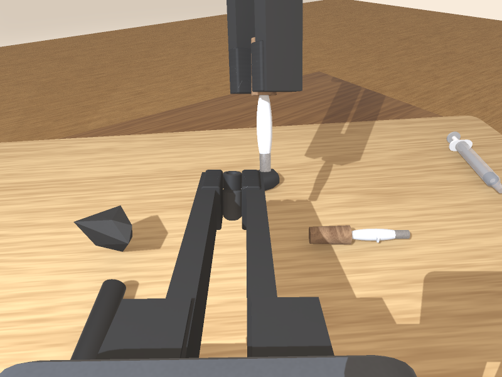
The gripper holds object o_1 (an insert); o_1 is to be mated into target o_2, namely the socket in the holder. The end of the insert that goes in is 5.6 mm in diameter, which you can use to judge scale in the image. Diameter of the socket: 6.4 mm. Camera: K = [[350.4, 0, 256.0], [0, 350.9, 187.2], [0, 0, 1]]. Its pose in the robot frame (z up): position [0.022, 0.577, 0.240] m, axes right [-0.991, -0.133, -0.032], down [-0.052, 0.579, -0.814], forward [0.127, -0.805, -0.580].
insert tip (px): (265, 171)
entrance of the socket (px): (232, 172)
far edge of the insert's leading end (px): (265, 170)
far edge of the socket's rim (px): (232, 171)
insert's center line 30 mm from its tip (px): (264, 110)
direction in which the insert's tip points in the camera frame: [0.03, 0.97, 0.23]
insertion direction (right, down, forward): [-0.02, 0.96, 0.27]
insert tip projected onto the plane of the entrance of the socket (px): (265, 171)
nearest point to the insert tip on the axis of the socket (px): (232, 172)
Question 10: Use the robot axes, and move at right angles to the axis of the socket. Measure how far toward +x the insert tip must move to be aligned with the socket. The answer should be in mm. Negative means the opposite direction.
15.8
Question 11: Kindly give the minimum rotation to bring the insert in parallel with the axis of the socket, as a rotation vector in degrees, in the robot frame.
[-2, -3, -1]
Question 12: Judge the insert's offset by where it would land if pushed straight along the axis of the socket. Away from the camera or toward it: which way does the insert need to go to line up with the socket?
toward
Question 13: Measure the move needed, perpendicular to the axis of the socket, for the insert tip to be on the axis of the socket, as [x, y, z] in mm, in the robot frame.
[15.8, 5.7, 2.1]
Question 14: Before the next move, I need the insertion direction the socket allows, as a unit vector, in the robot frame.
[0.00, 0.34, -0.94]
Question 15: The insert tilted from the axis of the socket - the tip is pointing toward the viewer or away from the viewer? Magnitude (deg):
toward, 2°
